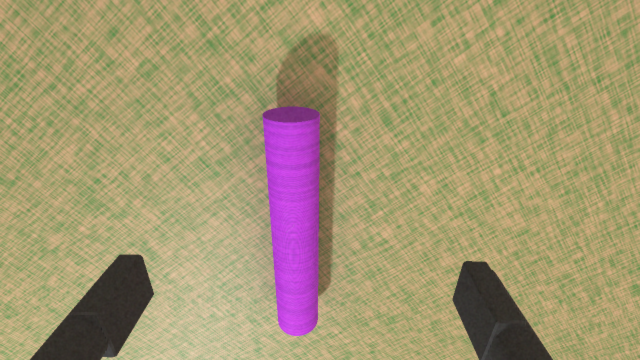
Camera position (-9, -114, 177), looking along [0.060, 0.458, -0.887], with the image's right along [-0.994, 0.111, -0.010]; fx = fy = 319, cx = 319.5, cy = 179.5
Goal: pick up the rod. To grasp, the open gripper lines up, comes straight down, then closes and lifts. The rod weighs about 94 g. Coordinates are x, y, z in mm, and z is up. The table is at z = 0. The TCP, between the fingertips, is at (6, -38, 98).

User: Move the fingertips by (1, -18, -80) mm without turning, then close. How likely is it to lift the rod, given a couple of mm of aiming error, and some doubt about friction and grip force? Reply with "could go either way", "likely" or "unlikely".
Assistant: could go either way
